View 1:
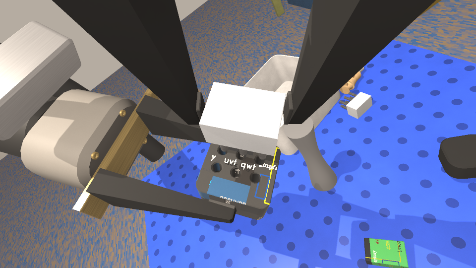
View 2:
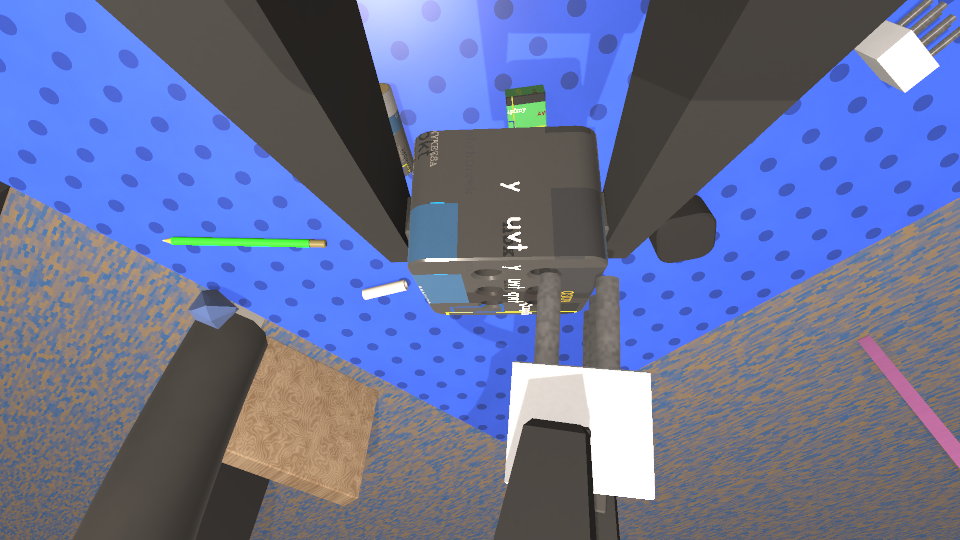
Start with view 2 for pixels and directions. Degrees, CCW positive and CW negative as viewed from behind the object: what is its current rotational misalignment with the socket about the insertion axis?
2°

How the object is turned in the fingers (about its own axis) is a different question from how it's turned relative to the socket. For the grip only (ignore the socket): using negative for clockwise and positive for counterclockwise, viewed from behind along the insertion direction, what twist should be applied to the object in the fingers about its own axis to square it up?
13°

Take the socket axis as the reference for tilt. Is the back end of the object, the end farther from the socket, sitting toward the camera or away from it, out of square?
Toward the camera

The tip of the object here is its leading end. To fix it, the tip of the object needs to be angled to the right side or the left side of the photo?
It needs to be angled to the left side.

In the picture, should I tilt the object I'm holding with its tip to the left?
Yes

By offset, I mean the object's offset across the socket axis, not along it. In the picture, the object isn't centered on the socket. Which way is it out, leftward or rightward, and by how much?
Rightward, 13.6 mm

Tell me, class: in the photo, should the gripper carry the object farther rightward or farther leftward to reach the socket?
It should carry it farther leftward.
